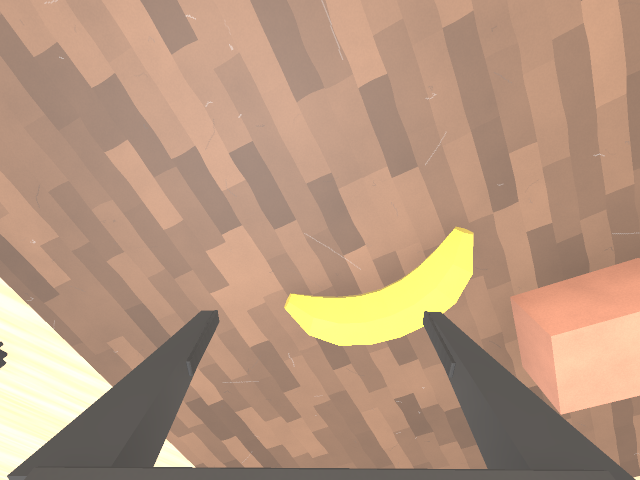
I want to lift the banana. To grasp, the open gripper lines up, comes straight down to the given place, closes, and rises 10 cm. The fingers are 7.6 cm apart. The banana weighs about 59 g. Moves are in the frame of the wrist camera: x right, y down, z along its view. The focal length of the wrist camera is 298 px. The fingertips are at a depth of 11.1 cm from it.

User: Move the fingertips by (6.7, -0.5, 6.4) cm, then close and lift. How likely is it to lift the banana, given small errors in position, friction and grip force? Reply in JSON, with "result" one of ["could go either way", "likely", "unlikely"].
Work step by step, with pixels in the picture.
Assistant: Open fingertips: (370, 279) and (500, 279)
Their height above the table: 0.9 cm
Way in: clear.
The fingers overlap it by 1.8 cm from their tips.
Width at the pads: 4.4 cm
Once gripped, the pads press on it about 10° from head-on.
Weight: about 59 g
Center of mass: (386, 302), 2.7 cm horizontally from the middle of where it's gripped
The pads can hold that.
Answer: {"result": "likely"}

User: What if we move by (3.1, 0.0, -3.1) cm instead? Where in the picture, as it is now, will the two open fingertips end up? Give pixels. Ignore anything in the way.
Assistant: (295, 345) and (579, 346)

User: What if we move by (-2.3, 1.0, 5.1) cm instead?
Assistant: (208, 309) and (348, 310)

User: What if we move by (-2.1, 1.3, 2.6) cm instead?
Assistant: (192, 328) and (357, 329)

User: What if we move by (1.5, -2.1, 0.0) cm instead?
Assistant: (258, 259) and (462, 259)

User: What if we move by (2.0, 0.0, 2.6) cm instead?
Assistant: (280, 301) and (446, 302)

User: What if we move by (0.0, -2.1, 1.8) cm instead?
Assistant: (232, 255) and (409, 256)
